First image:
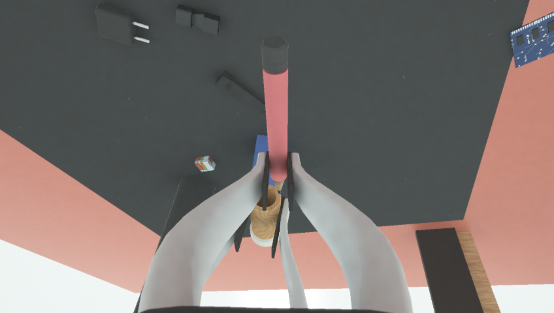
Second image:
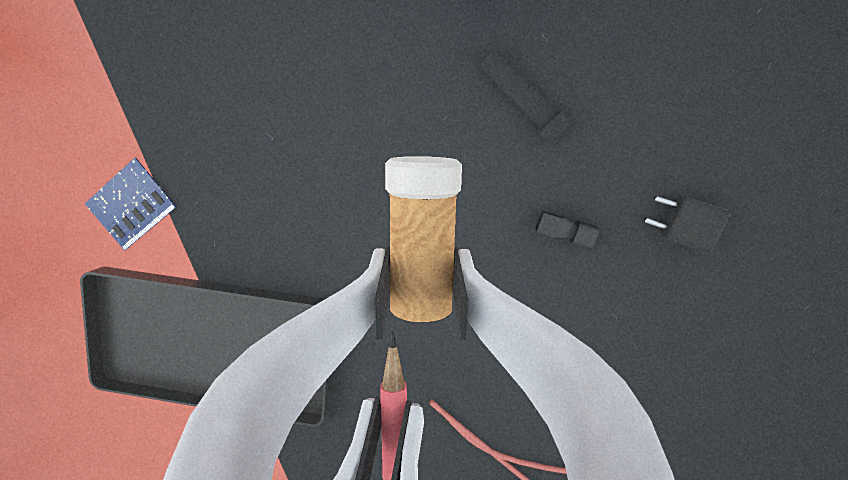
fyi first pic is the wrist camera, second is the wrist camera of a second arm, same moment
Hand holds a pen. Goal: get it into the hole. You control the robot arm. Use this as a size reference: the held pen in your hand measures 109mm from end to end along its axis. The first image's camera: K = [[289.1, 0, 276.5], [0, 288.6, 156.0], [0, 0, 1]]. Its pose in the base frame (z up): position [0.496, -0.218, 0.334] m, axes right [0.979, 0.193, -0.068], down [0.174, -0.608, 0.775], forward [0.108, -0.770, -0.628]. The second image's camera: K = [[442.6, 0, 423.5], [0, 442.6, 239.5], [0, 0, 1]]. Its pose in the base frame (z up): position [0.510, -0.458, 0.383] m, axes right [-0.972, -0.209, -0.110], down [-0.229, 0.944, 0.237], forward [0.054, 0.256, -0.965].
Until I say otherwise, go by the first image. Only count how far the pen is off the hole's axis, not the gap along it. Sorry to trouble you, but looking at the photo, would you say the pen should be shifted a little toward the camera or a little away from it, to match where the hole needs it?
away
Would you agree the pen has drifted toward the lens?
Yes
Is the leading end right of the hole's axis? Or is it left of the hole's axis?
right
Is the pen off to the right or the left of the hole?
It's off to the right.
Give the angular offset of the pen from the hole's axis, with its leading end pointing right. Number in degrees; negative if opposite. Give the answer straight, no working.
2
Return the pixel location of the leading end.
[279, 193]
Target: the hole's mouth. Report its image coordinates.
[264, 197]
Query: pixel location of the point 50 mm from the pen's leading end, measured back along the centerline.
[277, 144]
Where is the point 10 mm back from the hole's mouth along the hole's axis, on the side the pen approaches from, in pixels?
[264, 189]
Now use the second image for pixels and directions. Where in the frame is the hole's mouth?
[420, 308]
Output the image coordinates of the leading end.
[392, 332]
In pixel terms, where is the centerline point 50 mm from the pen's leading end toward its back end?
[394, 449]
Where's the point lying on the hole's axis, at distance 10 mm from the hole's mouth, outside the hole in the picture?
[420, 333]
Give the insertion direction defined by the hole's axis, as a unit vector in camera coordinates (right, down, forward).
[0.02, -0.96, -0.27]
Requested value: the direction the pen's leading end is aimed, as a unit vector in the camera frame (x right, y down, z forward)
[0.00, -0.98, -0.22]
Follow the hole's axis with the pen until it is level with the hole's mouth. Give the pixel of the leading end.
[392, 309]
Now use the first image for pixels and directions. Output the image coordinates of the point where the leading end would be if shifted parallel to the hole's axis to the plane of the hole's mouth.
[279, 200]
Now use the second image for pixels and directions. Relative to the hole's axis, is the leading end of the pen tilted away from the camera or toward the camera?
away
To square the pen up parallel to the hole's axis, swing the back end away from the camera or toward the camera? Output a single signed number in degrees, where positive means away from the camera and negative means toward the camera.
3
